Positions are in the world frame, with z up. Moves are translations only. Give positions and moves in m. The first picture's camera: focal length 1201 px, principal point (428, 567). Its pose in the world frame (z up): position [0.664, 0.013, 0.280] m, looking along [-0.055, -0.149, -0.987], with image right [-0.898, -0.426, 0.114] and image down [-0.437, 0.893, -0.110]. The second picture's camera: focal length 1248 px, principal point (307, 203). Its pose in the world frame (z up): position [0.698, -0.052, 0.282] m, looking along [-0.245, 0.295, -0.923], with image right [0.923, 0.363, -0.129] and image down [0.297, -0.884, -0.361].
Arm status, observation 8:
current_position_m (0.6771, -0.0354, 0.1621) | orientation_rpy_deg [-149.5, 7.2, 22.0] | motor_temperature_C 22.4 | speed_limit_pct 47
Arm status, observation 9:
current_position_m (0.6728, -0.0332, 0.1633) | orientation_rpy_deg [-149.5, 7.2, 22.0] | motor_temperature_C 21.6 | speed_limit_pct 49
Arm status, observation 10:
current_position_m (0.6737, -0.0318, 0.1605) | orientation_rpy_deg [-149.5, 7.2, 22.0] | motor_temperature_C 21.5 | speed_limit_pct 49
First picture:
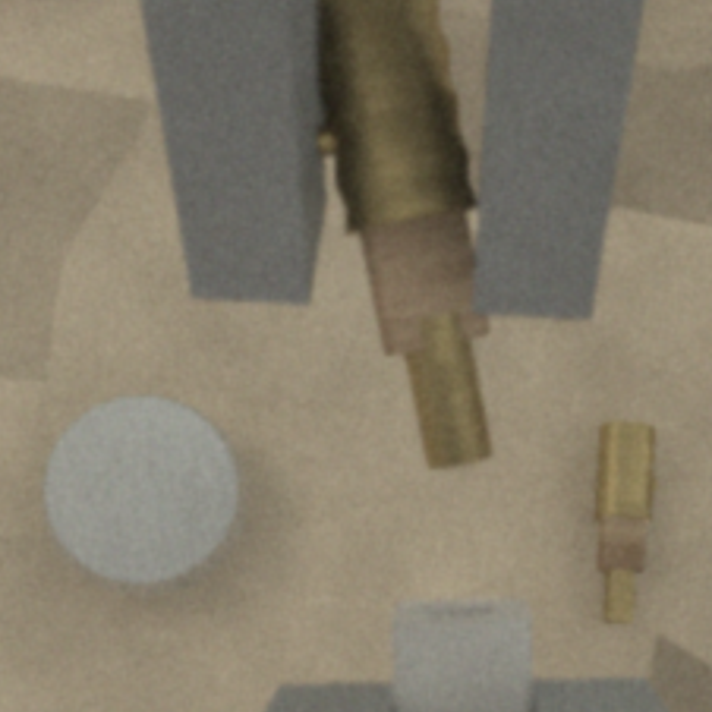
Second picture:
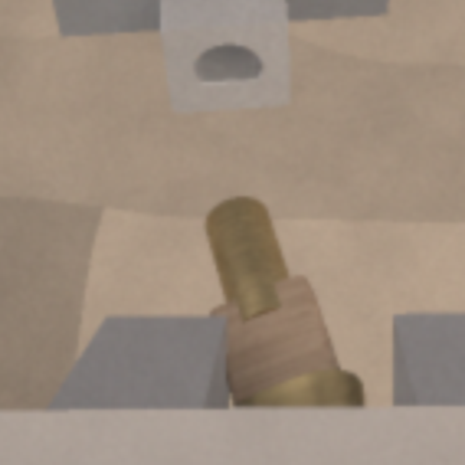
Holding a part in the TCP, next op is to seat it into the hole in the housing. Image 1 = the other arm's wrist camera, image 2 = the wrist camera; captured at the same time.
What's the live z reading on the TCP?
0.1605

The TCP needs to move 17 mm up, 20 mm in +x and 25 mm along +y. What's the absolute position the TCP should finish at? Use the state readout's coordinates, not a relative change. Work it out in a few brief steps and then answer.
Now at (0.6737, -0.0318, 0.1605)
Move by (0.0200, 0.0250, 0.0170)
x: 0.6737 + 0.0200 = 0.6937
y: -0.0318 + 0.0250 = -0.0068
z: 0.1605 + 0.0170 = 0.1775
=> (0.6937, -0.0068, 0.1775)

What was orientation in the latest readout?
[-149.5, 7.2, 22.0]
